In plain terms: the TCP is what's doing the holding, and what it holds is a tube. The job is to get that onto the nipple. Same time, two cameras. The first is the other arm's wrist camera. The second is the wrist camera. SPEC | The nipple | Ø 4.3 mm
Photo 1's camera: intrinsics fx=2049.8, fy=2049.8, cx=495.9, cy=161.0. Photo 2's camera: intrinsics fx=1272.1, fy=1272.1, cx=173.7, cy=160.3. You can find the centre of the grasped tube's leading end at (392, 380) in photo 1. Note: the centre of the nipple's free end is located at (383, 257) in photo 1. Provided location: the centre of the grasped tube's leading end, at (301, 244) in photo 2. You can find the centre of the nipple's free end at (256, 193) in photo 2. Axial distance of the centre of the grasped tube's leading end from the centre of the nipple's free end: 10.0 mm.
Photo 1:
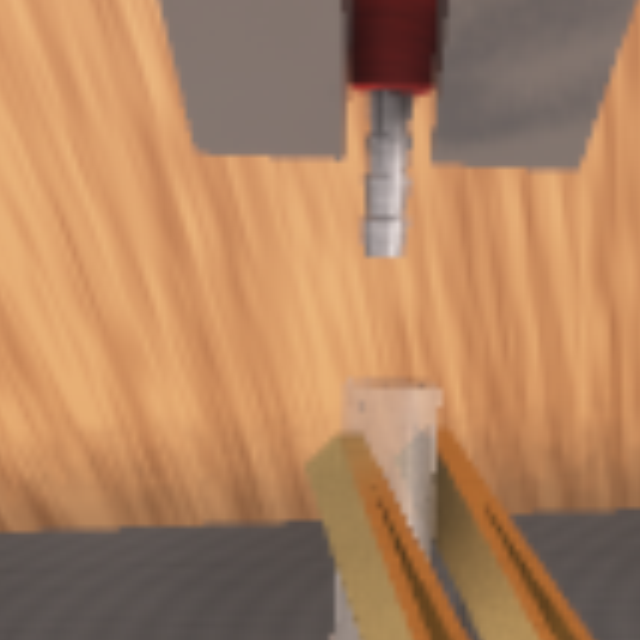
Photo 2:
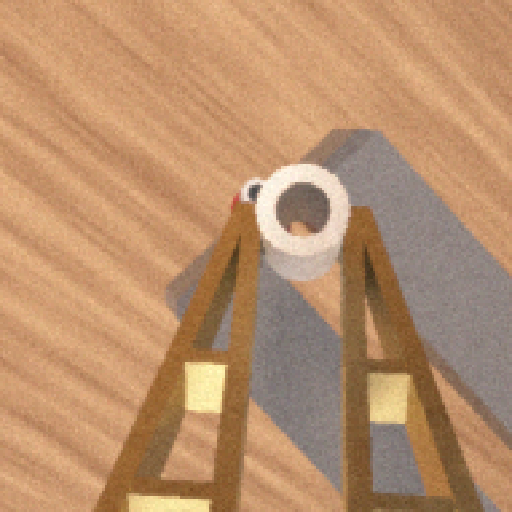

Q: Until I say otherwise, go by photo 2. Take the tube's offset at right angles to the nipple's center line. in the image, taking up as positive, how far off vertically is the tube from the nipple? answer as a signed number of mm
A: -7 mm

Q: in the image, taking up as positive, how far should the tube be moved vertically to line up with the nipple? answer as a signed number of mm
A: +7 mm

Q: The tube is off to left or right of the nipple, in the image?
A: Right
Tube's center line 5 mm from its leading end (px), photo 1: (389, 441)
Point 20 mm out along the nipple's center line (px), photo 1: (372, 487)
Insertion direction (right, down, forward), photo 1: [0.05, -1.00, 0.03]
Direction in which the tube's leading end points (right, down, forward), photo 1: [0.05, -1.00, 0.03]
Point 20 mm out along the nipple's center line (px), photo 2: (250, 161)
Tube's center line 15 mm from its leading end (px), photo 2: (302, 225)
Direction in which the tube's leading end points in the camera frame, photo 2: [0.09, 0.18, 0.98]
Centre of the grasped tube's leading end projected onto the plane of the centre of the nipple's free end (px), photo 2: (301, 254)
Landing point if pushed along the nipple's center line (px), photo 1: (398, 260)
